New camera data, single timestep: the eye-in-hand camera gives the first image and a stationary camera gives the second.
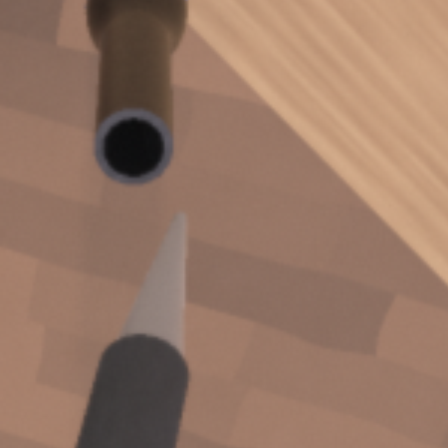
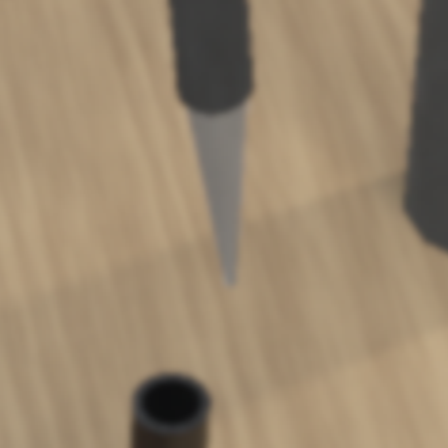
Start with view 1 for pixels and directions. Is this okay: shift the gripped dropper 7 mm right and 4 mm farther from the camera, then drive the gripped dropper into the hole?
No. That move goes the wrong way. Tilt the gripped dropper's rear end 8° right, pivoting on its leading end. Shift the gripped dropper 7 mm left and 4 mm farther from the camera. Then slide it straight in.
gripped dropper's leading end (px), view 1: [180, 217]
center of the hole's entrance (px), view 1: [133, 147]
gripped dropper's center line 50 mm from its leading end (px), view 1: [131, 424]
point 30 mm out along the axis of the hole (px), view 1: [131, 242]
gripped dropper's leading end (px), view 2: [231, 283]
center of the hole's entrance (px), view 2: [171, 402]
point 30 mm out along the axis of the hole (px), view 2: [177, 277]
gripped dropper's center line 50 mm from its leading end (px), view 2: [210, 31]
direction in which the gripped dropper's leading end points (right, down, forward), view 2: [0.18, 0.64, 0.75]
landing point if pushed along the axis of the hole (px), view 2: [223, 410]
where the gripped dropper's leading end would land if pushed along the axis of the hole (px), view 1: [178, 122]
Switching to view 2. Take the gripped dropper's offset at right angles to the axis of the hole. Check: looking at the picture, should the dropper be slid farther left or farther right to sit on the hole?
Farther left
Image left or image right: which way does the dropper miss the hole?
Image right
